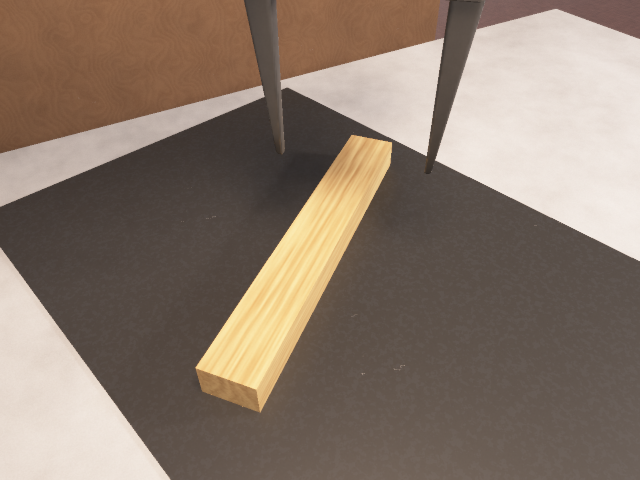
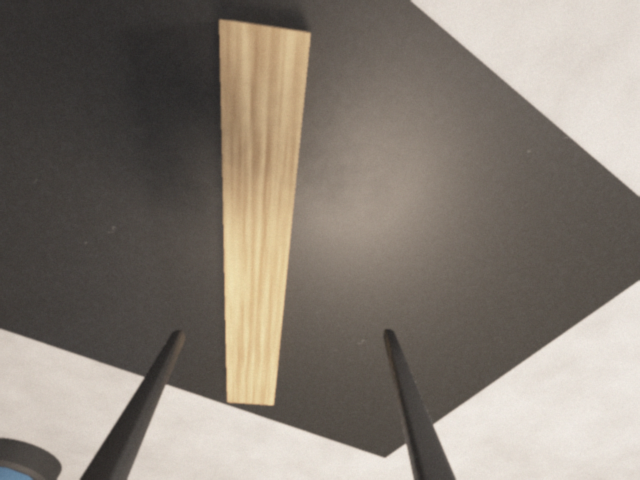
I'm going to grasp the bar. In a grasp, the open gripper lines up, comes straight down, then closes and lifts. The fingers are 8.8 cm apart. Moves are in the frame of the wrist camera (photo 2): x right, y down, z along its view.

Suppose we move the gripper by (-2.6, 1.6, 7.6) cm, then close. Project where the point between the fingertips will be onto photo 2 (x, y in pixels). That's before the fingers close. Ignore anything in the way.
(256, 326)

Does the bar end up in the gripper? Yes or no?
Yes
